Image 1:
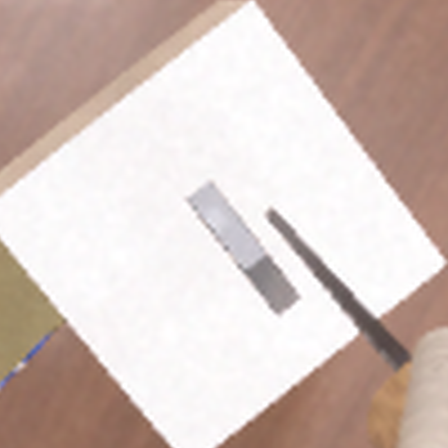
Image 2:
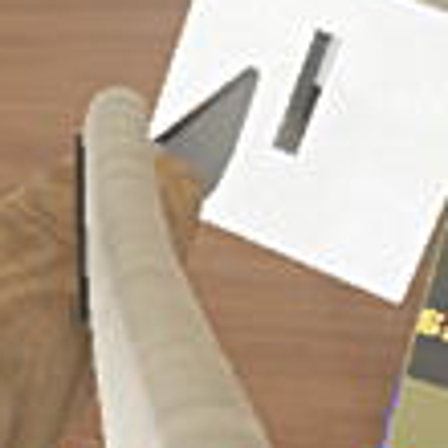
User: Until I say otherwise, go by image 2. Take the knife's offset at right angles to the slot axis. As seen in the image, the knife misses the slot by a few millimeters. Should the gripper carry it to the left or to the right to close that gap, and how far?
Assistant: To the right, 4.6 mm
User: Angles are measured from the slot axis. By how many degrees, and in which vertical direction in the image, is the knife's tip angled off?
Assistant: 7.2° down
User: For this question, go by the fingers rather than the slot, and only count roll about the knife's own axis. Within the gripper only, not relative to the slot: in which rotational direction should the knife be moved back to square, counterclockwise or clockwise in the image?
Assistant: Clockwise
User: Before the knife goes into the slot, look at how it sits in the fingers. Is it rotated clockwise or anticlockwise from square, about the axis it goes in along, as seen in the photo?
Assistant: It's rotated anticlockwise from square.
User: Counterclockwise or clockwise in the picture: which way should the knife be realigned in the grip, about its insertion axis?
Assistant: clockwise
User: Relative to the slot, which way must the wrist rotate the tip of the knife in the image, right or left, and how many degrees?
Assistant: Right, 2.2 degrees
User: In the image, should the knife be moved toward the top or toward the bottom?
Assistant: Bottom
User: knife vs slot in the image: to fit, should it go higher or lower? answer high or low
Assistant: low
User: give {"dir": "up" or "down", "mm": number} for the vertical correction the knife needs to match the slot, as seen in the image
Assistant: {"dir": "down", "mm": 1.4}
